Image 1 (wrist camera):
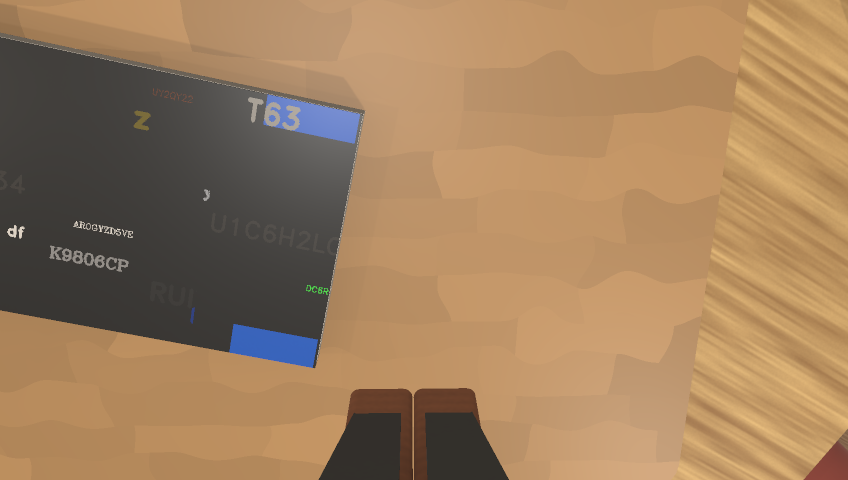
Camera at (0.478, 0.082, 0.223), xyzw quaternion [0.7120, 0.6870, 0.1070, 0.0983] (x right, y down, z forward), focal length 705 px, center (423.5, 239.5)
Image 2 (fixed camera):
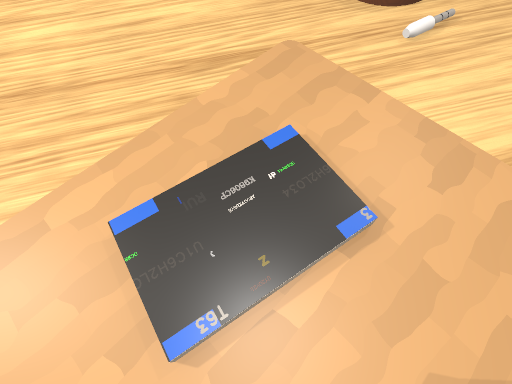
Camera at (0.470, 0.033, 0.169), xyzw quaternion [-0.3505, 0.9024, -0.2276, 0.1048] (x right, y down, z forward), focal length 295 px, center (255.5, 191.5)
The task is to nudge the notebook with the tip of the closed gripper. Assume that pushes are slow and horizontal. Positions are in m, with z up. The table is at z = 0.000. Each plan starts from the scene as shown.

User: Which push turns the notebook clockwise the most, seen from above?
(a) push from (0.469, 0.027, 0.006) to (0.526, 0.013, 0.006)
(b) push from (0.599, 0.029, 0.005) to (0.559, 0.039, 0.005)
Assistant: (a)
